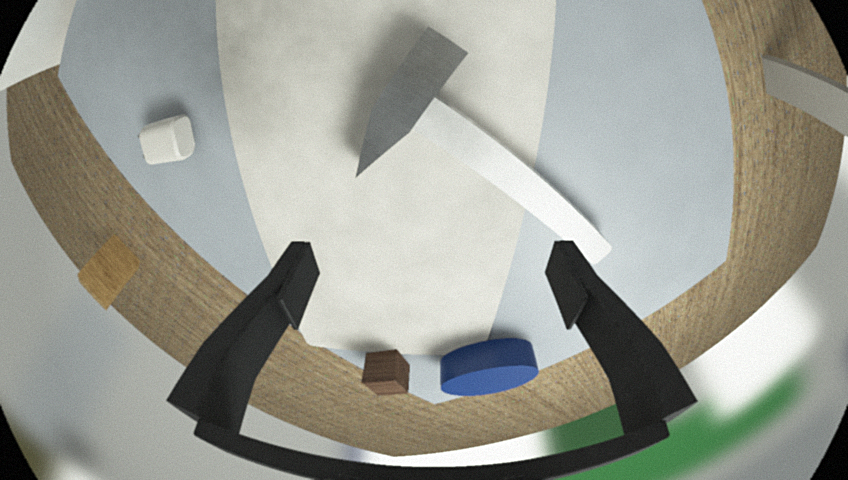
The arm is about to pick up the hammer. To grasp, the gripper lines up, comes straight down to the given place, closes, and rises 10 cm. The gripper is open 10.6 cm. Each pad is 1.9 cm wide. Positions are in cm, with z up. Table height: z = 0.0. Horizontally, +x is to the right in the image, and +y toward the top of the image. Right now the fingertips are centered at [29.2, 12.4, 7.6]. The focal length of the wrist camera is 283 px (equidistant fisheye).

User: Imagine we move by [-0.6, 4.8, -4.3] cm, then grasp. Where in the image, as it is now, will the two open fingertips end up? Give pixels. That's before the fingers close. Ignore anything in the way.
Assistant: [317, 127] and [528, 124]

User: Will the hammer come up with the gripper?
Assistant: No

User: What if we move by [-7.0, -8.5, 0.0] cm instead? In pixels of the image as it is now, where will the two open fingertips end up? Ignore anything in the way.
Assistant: [261, 342] and [402, 355]

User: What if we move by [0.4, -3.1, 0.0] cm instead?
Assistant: [337, 302] and [539, 301]
